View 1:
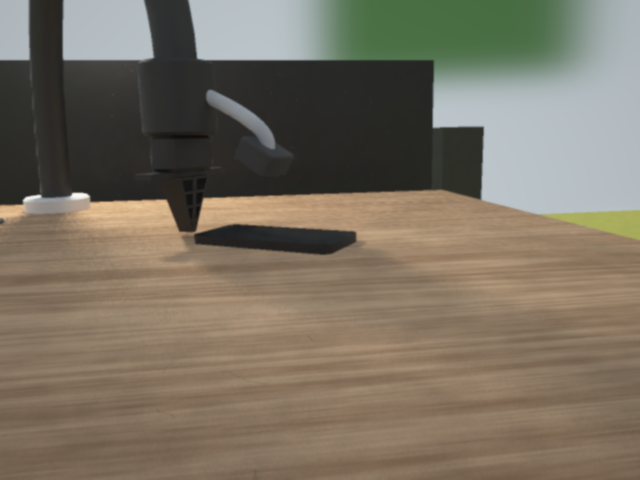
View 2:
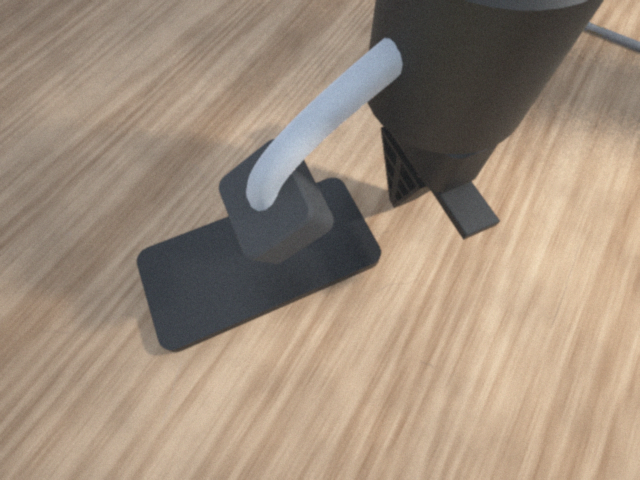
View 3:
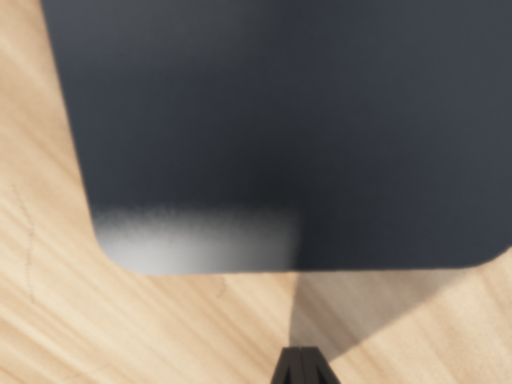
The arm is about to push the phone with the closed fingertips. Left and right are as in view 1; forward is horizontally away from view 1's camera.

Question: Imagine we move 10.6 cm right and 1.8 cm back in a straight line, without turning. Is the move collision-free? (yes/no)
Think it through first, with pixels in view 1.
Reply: Path of the gripper's tip: [187, 231] to [286, 232]
Height above the table: 0.4 cm to 0.4 cm
After 2.5 cm, a finger hits the phone at [218, 227].
Answer: no
